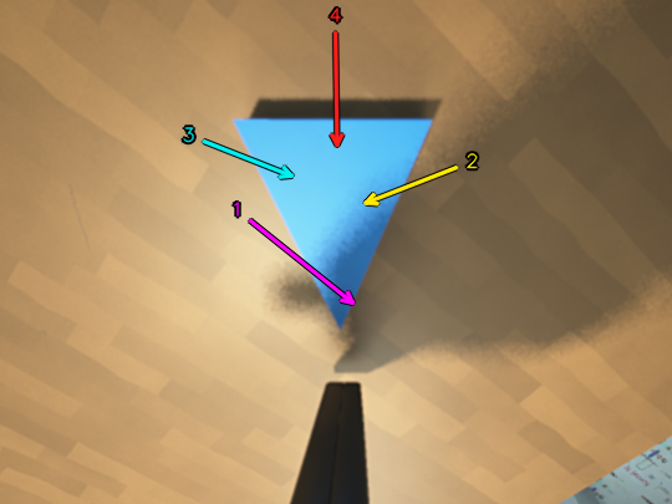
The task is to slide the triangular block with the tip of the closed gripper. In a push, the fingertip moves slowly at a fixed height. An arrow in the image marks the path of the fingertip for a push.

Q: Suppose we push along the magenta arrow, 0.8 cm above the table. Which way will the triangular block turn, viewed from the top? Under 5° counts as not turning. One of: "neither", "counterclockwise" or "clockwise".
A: counterclockwise
